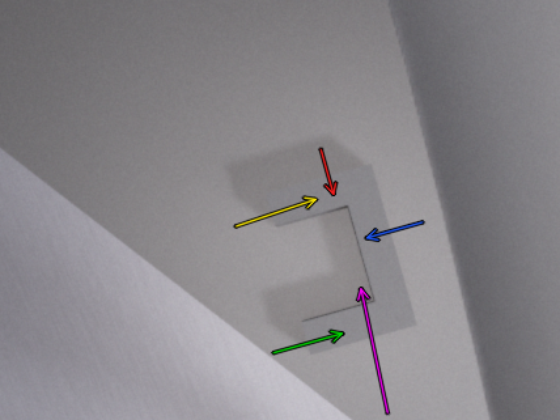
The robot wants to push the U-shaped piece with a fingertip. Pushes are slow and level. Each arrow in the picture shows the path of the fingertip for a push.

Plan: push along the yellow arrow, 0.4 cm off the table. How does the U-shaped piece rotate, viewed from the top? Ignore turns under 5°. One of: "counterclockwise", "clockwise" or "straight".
clockwise

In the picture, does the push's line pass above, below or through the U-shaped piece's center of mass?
Above it

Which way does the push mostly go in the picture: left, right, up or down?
right
